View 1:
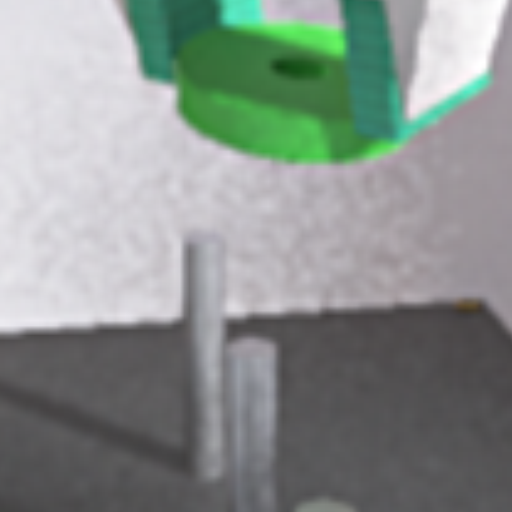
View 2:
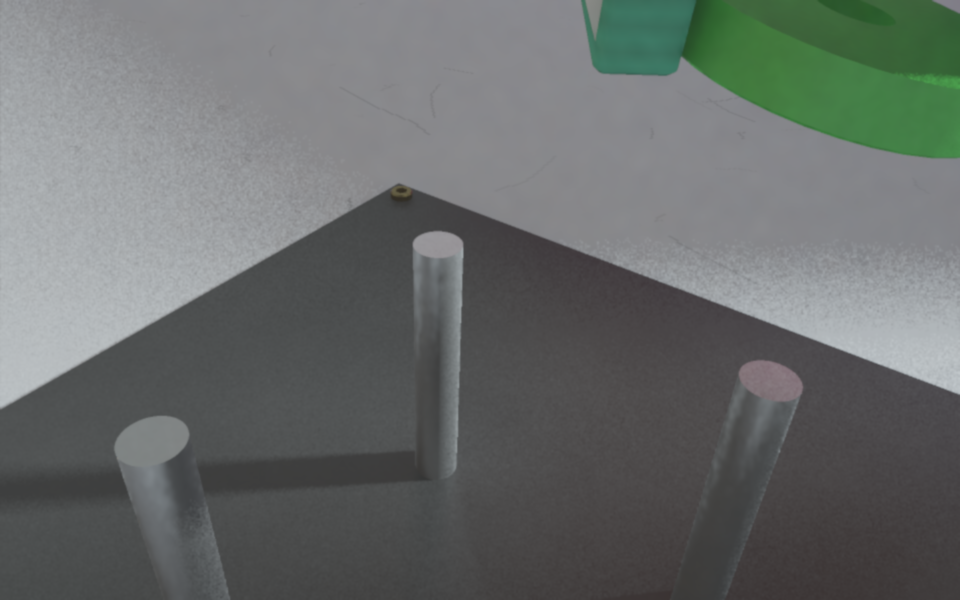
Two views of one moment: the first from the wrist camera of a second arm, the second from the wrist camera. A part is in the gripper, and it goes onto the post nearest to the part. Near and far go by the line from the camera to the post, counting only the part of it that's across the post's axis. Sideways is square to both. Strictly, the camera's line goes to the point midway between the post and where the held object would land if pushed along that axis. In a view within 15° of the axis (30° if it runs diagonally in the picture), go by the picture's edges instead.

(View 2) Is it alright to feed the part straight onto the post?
No. Tilt the part's back end 11 degrees left, pivoting on its lower end. Move the part 4 mm right and 7 mm to the near side. Then push it straight on.
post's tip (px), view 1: (251, 348)
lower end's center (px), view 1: (295, 110)
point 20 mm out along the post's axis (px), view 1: (251, 192)
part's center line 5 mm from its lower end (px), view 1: (299, 71)
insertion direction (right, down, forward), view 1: [-0.01, 0.93, 0.37]
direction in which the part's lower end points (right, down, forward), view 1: [-0.10, 0.85, 0.52]
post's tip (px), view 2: (770, 380)
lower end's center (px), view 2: (822, 70)
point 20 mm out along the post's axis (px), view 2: (831, 200)
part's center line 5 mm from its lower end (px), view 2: (851, 12)
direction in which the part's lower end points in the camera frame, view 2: [-0.21, 0.75, 0.63]
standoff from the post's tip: 28 mm
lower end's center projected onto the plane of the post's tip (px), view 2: (744, 331)
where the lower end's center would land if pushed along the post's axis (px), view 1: (292, 330)
